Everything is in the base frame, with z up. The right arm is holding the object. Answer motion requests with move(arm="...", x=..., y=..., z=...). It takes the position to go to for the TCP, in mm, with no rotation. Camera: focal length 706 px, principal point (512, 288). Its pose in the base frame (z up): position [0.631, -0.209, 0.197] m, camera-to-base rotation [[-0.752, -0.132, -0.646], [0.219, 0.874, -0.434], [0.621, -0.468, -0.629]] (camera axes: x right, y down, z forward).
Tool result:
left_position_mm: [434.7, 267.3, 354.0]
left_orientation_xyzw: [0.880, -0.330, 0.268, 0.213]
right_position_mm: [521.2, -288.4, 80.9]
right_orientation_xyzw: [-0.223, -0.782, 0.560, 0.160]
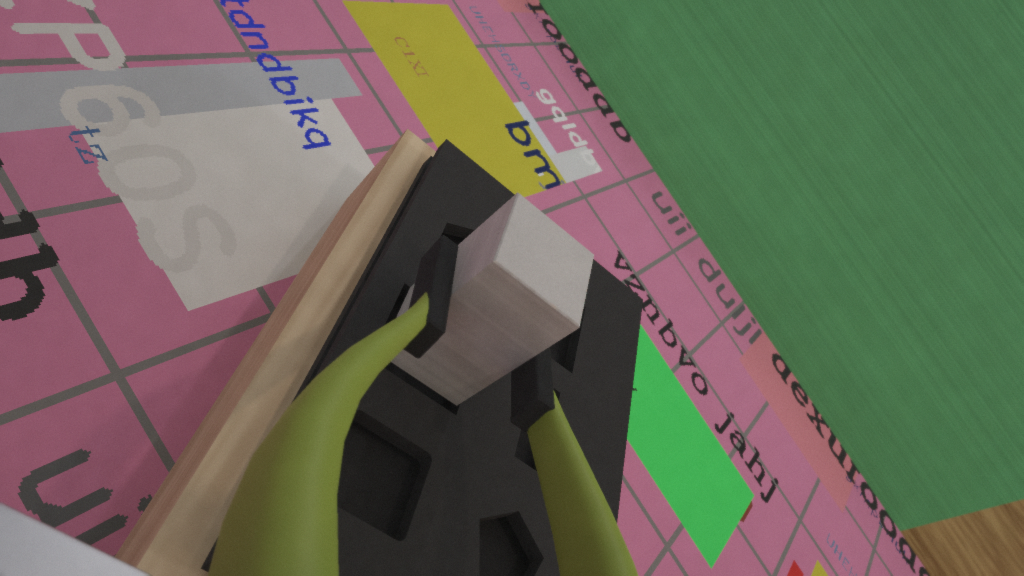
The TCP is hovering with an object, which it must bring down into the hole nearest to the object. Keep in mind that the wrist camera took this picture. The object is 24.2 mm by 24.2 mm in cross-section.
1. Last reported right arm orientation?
[-0.223, -0.782, 0.560, 0.160]
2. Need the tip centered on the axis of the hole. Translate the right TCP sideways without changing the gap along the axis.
move(arm="right", x=521.2, y=-288.4, z=80.9)
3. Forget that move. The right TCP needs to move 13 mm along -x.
move(arm="right", x=508.2, y=-288.4, z=80.9)
